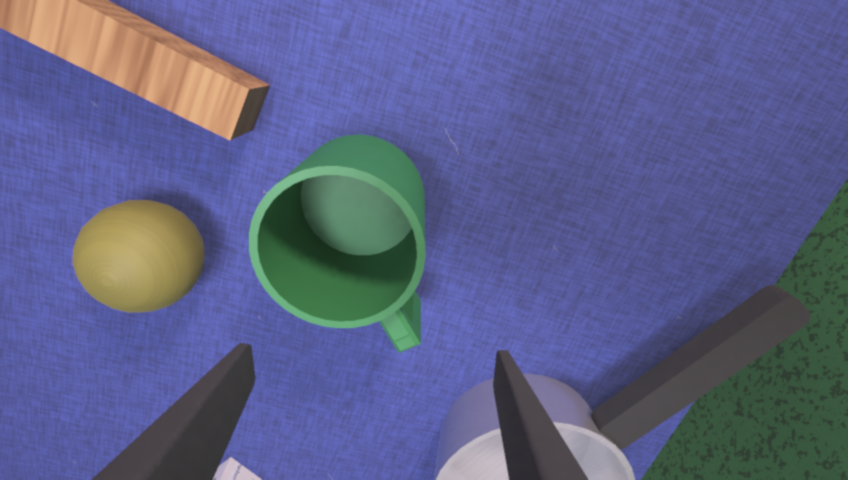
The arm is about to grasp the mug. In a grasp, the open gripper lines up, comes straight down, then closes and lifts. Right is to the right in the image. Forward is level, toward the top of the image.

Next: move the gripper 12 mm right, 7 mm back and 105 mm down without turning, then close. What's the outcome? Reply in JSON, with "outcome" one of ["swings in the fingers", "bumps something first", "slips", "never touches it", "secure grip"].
{"outcome": "secure grip"}

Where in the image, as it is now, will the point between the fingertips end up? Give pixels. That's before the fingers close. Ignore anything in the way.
(422, 238)

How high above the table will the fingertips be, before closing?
49 mm
